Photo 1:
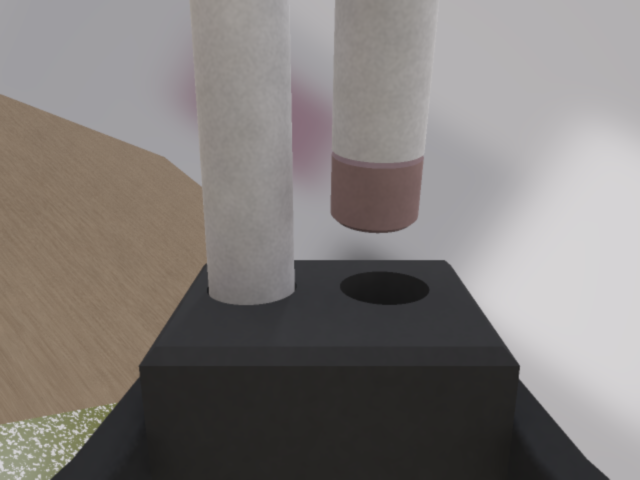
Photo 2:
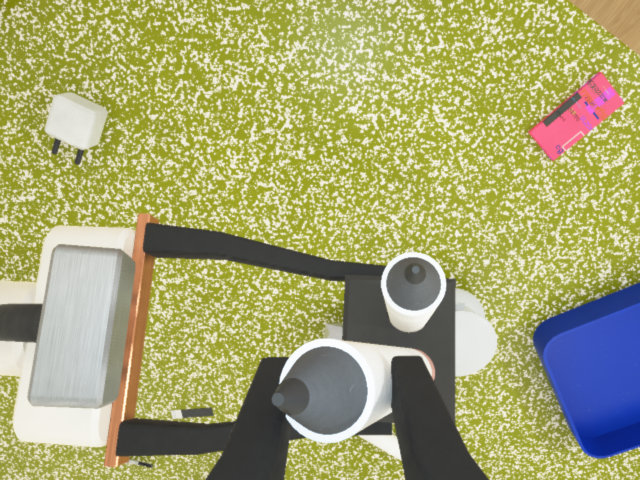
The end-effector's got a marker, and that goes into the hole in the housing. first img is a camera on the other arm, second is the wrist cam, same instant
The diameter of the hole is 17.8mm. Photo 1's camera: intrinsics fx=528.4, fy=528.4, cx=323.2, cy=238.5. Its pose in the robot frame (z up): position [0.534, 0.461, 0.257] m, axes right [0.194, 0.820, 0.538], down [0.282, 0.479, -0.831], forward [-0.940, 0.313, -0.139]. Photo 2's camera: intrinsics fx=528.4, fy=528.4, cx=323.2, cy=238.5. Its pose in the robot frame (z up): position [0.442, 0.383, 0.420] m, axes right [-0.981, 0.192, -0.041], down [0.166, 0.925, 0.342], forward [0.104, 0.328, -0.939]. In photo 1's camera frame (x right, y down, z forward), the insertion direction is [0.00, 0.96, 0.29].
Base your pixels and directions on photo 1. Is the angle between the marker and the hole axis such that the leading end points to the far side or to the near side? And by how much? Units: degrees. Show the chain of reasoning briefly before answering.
If it were straight, the marker would be seen about 76° from end-on
It's seen about 67° from end-on
Its back end leans 76 - 67 = 9° to the near side, so its leading end points to the far side
=> 9 degrees to the far side
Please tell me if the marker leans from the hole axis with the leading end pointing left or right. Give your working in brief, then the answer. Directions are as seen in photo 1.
Leading end at (373, 217)
30 mm back along its center line: (383, 55)
If it were straight, that would be at (378, 54)
The difference has a component of 5.3 px right
At about 5.75 px/mm, that's 5.3 / 5.75 = 0.9 mm
Its back end leans asin(0.9 / 30) = 2° that way, so its leading end points left
=> left
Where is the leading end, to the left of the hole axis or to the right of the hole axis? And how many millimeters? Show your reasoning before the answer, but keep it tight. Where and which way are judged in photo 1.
Leading end at (373, 217), hole at (384, 286)
Gap along the axis ≈ 14.0 mm
Pushed straight in, it lands at (371, 284)
Its miss has a component of 12.5 px left
Scale that way ≈ 4.99 px/mm
Offset = 12.5 / 4.99 = 2.5 mm
=> 2.5 mm left
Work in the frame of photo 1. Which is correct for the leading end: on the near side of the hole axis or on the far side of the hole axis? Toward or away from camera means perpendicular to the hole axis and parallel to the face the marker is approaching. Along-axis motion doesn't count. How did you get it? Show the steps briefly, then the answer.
Leading end at (373, 217), hole at (384, 286)
Gap along the axis ≈ 14.0 mm
Pushed straight in, it lands at (371, 284)
Its miss has a component of 2.1 px to the far side
Scale that way ≈ 1.84 px/mm
Offset = 2.1 / 1.84 = 1.1 mm
=> far side
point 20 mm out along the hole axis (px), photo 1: (387, 188)
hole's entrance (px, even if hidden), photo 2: (407, 377)
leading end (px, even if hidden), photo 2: (411, 372)
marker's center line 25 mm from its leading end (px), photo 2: (402, 374)
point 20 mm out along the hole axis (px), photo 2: (408, 378)
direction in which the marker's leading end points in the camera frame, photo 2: [0.29, 0.21, 0.94]
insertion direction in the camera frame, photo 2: [0.14, 0.22, 0.96]
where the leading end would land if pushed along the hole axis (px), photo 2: (411, 371)
